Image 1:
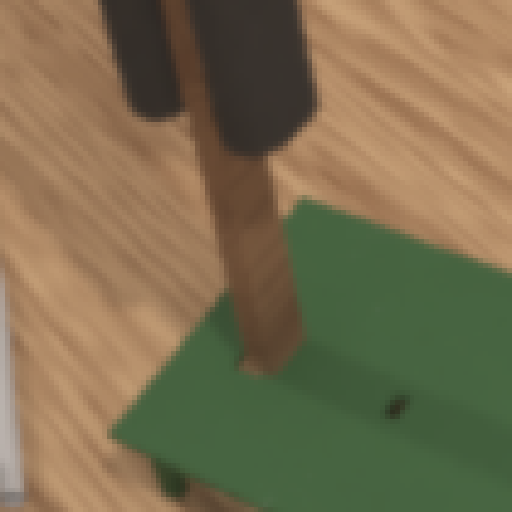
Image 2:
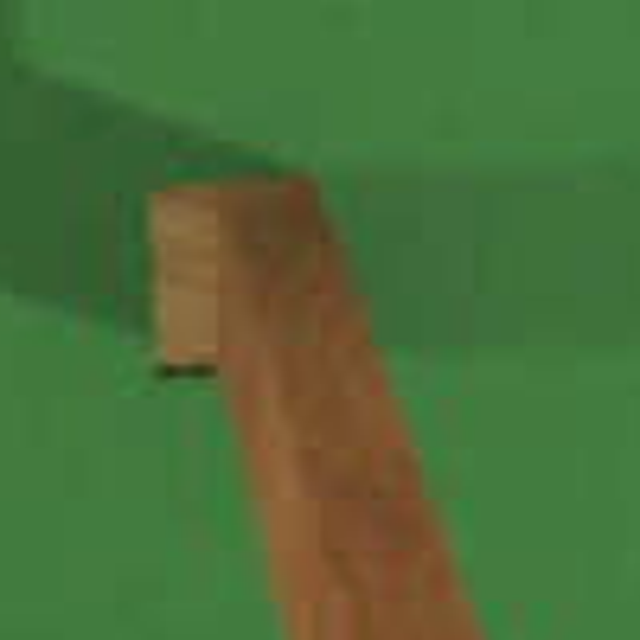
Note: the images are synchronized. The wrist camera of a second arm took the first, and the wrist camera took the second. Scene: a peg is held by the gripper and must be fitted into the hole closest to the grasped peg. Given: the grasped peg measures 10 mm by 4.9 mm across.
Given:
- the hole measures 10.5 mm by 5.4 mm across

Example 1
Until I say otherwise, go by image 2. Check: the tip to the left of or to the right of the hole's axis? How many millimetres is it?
Right, 3 mm
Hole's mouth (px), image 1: [262, 350]
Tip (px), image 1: [278, 353]
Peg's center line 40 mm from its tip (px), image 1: [240, 191]
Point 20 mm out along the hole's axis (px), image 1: [243, 273]
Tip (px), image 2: [263, 267]
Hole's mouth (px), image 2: [206, 281]
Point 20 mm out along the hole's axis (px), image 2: [248, 440]
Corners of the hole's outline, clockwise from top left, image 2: [149, 188], [255, 182], [261, 373], [157, 380]
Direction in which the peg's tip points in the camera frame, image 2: [-0.07, -0.27, 0.96]
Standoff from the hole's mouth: 0 mm
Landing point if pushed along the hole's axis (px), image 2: [262, 266]
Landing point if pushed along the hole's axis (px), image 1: [278, 354]
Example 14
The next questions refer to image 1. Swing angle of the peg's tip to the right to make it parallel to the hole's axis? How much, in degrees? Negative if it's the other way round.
0
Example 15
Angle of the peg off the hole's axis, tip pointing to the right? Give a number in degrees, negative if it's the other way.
0
